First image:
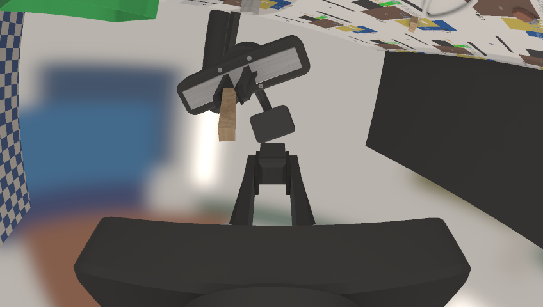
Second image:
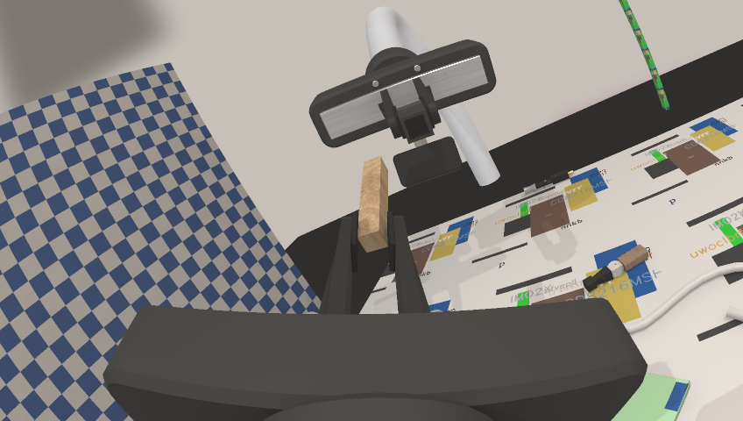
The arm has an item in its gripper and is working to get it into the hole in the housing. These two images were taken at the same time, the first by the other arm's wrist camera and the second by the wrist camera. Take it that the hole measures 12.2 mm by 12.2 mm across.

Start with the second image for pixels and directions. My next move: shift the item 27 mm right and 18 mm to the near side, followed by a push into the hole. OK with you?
Not yet. Tilt the item's tail end 4° right and 9° to the near side, pivoting on its tip. Twist it 2° clockwise, as seen from its tail end. Then make that move, and guide it straight in.

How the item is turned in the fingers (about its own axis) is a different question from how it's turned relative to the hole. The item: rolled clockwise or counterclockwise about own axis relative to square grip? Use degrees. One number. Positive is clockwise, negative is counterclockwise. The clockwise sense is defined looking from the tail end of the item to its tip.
-23
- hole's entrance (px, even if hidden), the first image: (272, 153)
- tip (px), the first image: (226, 134)
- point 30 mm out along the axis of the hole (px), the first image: (272, 133)
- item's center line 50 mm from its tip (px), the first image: (229, 99)
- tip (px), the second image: (375, 166)
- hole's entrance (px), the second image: (417, 127)
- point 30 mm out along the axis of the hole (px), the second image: (424, 145)
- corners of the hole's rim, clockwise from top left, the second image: (403, 121), (423, 113), (430, 133), (410, 140)
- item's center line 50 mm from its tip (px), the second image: (373, 225)
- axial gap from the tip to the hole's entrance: 1 mm
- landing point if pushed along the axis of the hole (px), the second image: (375, 165)
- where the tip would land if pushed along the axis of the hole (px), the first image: (226, 135)

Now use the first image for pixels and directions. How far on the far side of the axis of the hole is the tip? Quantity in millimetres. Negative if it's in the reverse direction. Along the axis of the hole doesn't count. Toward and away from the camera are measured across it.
-8
